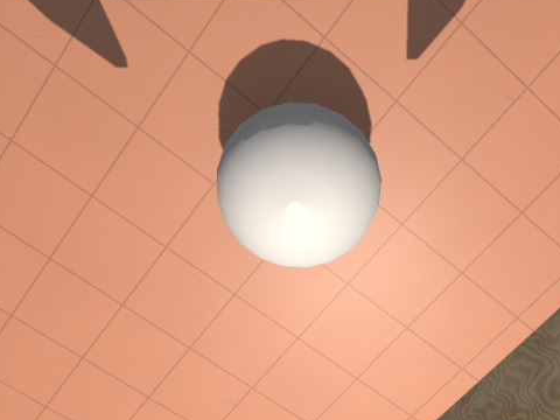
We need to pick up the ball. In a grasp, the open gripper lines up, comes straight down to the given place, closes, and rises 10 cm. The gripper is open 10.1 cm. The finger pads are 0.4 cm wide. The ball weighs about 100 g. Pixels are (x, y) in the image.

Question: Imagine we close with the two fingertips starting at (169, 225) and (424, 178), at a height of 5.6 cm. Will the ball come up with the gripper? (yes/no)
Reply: no
